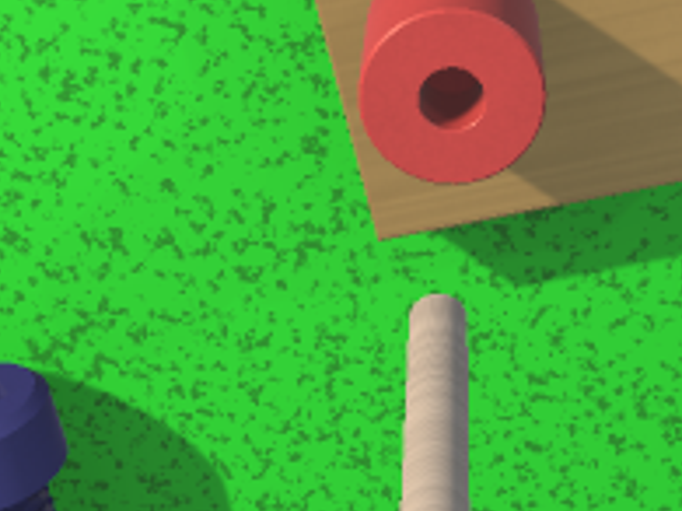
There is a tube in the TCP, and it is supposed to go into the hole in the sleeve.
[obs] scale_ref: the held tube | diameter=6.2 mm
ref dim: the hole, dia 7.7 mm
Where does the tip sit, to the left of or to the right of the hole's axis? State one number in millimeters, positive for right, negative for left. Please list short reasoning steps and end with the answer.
Tip at (438, 319), hole at (452, 99)
Gap along the axis ≈ 29.5 mm
Pushed straight in, it lands at (440, 201)
Its miss has a component of 10.7 px left
Scale that way ≈ 8.48 px/mm
Offset = 10.7 / 8.48 = 1.3 mm
Answer: -1.3
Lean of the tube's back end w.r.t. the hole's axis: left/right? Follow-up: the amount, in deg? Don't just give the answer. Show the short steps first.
Tip at (438, 319)
30 mm back along its center line: (435, 475)
If it were straight, that would be at (435, 475)
The difference has a component of 0.1 px right
At about 10.85 px/mm, that's 0.1 / 10.85 = 0.0 mm
Its back end leans asin(0.0 / 30) = 0° that way
Answer: 0 degrees
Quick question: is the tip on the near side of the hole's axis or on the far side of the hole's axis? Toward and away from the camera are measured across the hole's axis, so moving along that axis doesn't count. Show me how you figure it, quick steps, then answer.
Tip at (438, 319), hole at (452, 99)
Gap along the axis ≈ 29.5 mm
Pushed straight in, it lands at (440, 201)
Its miss has a component of 101.3 px to the far side
Scale that way ≈ 7.81 px/mm
Offset = 101.3 / 7.81 = 13.0 mm
Answer: far side
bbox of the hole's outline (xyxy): [419, 68, 485, 130]
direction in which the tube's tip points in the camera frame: [0.02, -0.49, 0.87]
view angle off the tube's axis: 29 degrees
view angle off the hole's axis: 22 degrees
